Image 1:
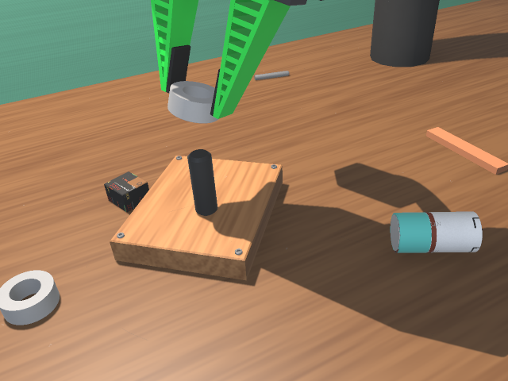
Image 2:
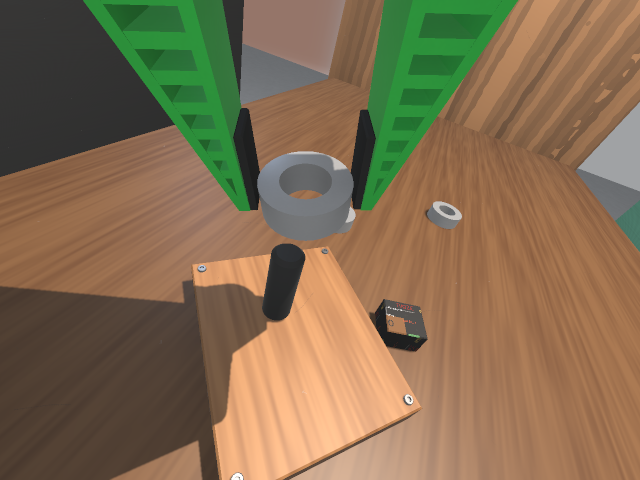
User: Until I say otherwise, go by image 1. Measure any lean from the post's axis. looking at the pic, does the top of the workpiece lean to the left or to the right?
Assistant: right
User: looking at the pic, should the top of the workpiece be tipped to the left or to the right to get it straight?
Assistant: left
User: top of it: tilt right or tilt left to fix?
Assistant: left
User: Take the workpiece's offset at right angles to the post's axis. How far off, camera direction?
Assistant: 3.3 mm too far from the camera.
